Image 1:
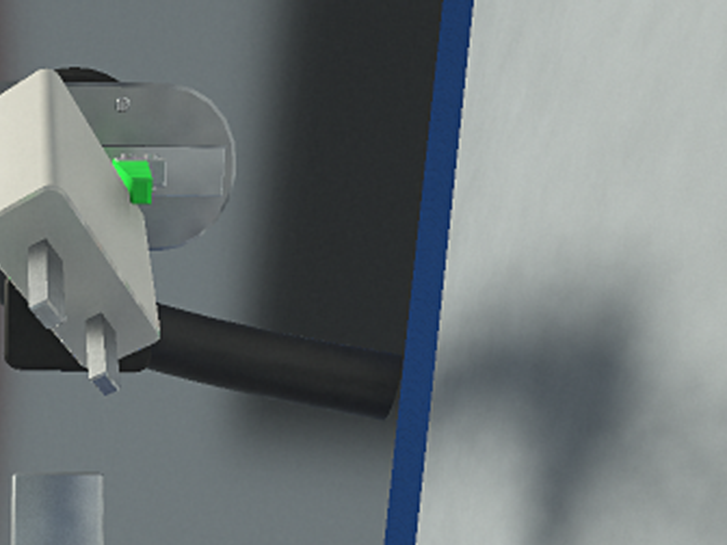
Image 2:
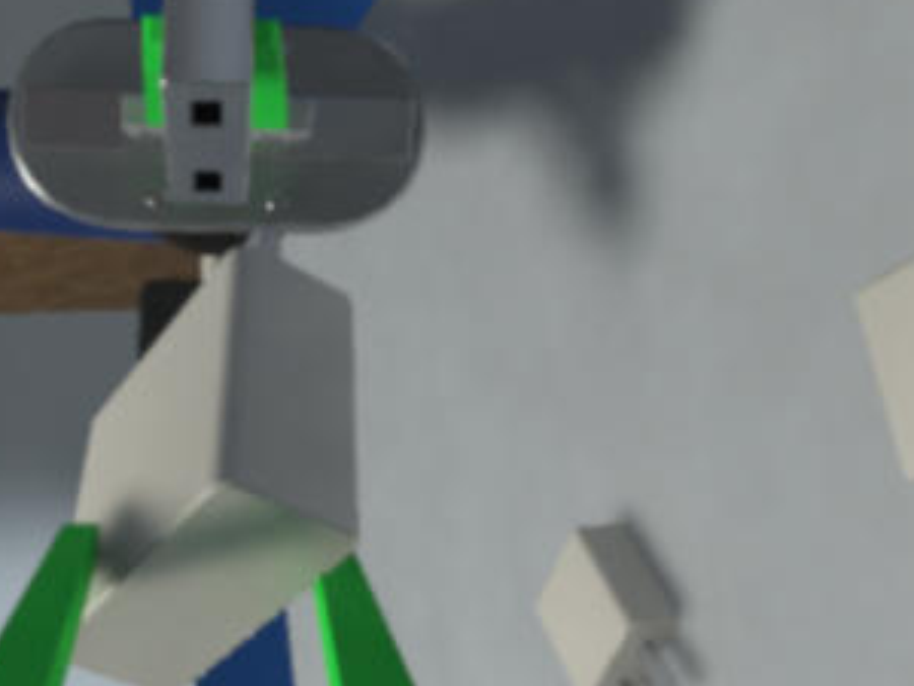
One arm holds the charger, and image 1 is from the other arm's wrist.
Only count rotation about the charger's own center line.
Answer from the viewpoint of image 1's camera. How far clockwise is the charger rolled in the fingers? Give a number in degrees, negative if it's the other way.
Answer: -30.9

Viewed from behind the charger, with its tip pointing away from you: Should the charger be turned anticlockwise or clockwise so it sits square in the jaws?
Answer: Anticlockwise

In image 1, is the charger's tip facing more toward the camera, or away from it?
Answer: Toward
